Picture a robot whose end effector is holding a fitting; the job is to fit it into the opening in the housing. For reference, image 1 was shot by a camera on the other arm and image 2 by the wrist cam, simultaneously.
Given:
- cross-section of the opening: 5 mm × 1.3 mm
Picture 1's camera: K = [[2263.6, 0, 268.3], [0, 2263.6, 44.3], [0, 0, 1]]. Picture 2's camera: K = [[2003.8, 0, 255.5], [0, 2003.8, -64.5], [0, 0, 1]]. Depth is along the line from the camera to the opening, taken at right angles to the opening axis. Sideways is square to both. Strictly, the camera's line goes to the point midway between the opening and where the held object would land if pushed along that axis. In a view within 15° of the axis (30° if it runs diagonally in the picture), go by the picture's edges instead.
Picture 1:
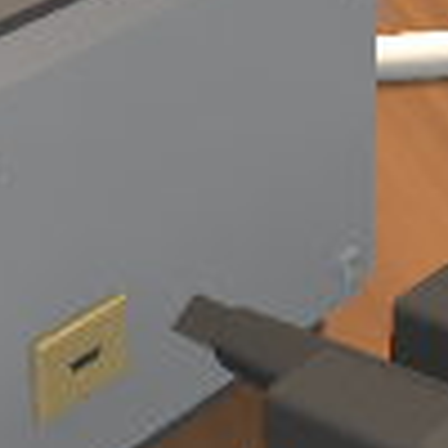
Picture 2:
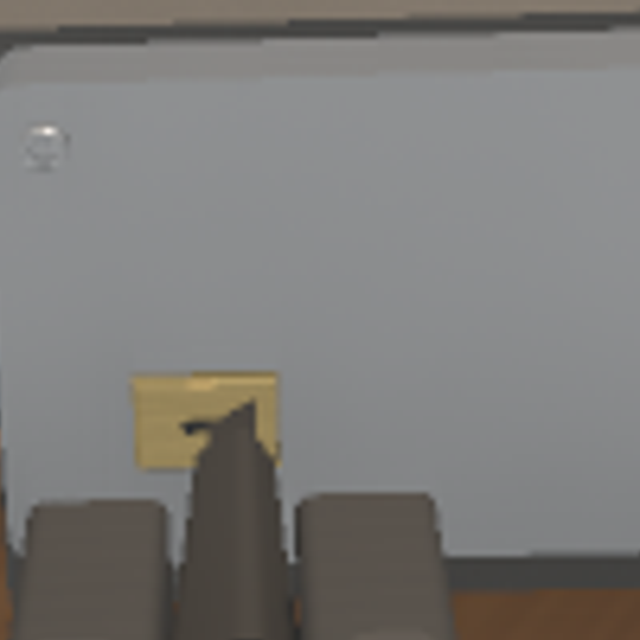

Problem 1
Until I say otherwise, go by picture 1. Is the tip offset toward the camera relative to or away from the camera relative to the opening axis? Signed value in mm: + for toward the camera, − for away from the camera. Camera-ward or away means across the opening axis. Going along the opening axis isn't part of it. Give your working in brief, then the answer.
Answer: Picture 1: tip at (184, 313), opening at (85, 359)
Picture 2: tip at (235, 415), opening at (206, 426)
Let g be the gap along the axis, d the offset away from picture 1's camera, and s the offset downward in picture 1
s ≈ -7.9 mm
In picture 1 it looks 6.7 mm out along the axis: 0.81 g + 0.59 d + 0.01 s = 6.7
In picture 2 it looks 2.3 mm across the axis (right is positive): 0.8 d - 0.61 s = 2.3
Solving: g = 10.7 mm, d = -3.1 mm
Answer: 3.1
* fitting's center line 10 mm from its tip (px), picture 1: (265, 352)
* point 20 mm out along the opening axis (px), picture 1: (242, 431)
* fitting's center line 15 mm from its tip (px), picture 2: (235, 536)
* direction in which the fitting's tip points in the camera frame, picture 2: [-0.01, -0.38, 0.93]
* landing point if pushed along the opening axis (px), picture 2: (235, 345)
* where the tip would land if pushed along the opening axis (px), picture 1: (101, 278)
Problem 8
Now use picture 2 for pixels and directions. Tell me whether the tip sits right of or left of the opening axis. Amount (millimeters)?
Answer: 2.4 mm right
